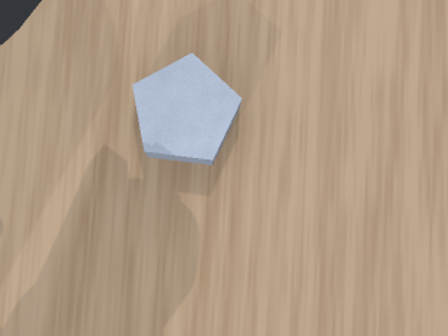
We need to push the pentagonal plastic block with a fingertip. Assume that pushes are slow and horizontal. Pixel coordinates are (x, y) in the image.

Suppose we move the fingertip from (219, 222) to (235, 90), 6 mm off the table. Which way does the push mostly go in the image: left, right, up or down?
up

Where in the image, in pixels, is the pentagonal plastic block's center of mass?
(185, 113)

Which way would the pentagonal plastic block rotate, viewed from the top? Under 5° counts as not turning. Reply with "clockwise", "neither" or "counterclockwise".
counterclockwise
